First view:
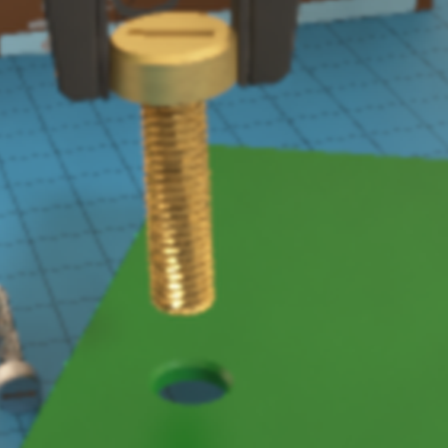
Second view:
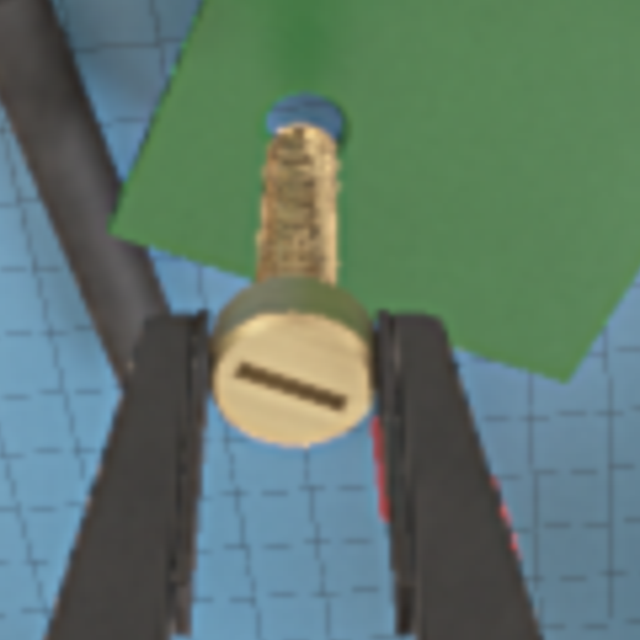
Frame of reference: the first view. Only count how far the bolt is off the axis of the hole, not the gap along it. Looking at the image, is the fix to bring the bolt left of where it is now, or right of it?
The fix is to bring it right.
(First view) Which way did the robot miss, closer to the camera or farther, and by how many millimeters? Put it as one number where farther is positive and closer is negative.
+3 mm
